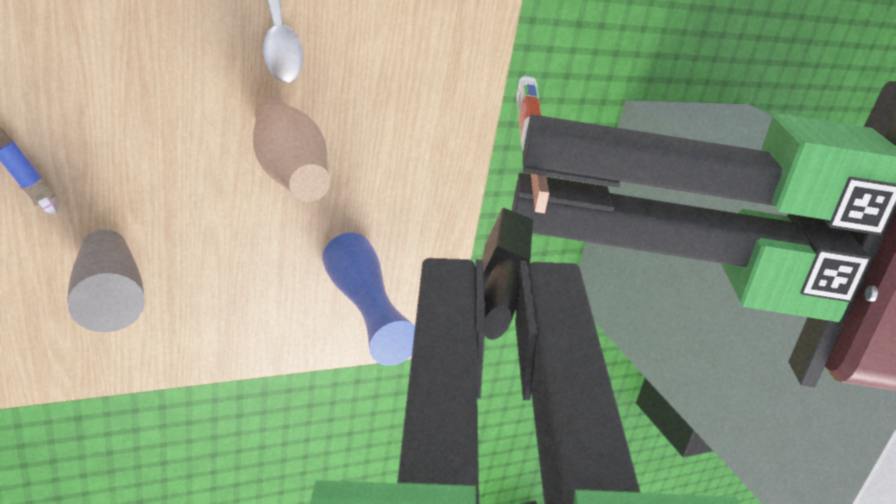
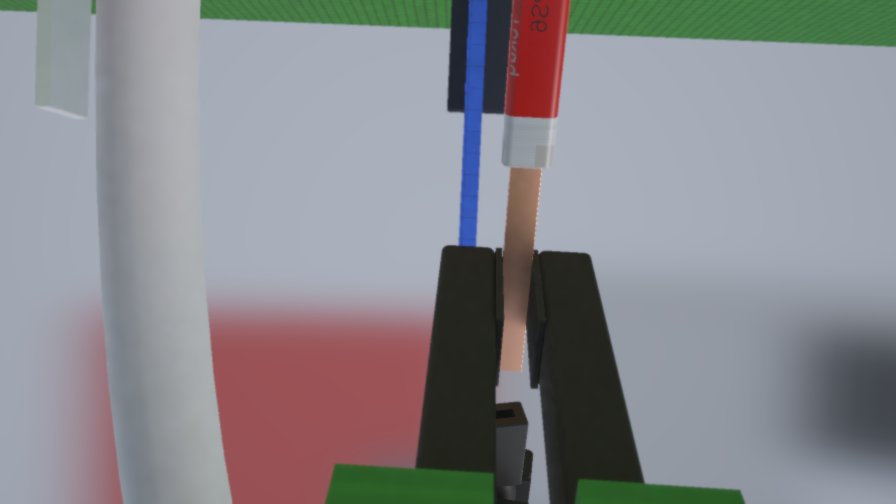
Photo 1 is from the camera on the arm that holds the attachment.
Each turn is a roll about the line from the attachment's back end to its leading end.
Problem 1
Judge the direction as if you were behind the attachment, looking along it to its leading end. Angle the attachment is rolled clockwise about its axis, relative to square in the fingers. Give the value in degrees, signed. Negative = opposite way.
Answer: 19

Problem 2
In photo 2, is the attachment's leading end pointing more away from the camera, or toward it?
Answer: toward
